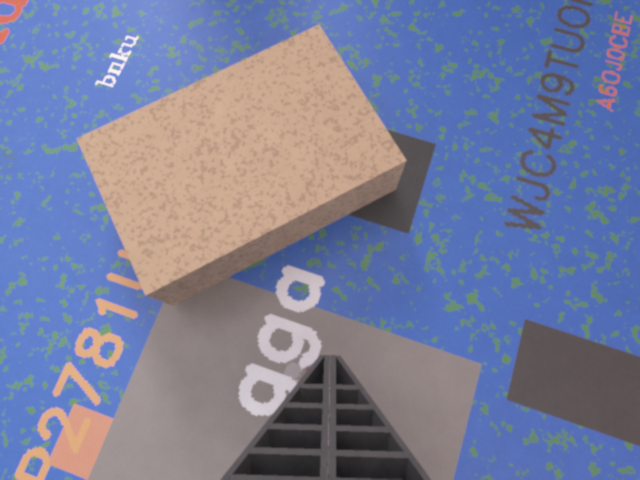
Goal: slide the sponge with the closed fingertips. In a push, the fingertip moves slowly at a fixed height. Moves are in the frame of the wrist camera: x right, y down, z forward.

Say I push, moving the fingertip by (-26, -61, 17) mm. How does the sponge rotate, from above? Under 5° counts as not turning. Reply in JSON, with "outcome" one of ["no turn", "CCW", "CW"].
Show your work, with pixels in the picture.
The push goes from (329, 368) to (263, 202).
In the picture, it goes mostly up.
The center of mass is at (245, 165).
The push's line passes through the center of mass.
Pushing up, through the center of mass, slides it with almost no turn.
Answer: {"outcome": "no turn"}
